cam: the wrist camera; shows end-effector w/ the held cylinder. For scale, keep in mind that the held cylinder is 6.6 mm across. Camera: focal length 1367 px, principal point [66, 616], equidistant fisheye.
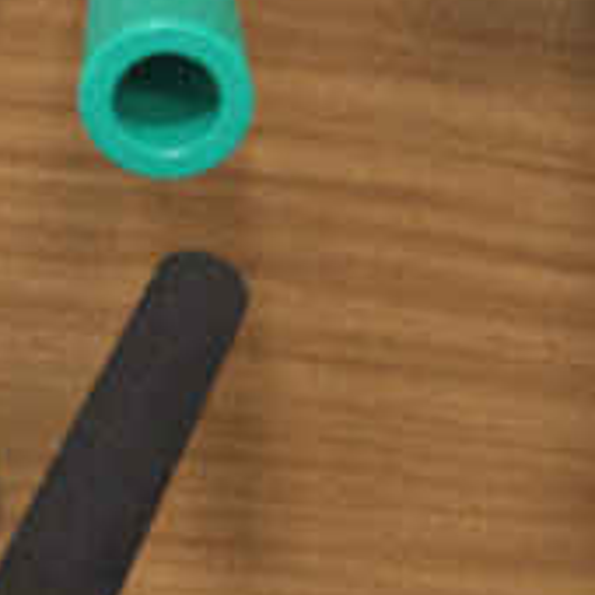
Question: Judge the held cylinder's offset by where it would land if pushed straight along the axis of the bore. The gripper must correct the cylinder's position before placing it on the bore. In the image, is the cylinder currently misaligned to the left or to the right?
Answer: To the right

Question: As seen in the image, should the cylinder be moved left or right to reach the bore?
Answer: Left

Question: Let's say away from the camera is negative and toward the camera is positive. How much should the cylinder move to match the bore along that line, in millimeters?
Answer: +12.1 mm

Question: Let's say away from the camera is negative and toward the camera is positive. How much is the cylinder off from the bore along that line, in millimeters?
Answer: -12.1 mm

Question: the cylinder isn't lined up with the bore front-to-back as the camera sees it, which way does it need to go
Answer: forward, toward the camera

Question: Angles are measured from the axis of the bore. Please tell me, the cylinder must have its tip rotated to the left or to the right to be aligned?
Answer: To the left.

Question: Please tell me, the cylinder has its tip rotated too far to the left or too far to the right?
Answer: Too far to the right.

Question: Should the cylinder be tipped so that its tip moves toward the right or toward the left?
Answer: Its tip should move toward the left.

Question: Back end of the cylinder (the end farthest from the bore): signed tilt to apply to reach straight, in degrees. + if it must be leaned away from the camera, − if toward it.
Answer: -7°
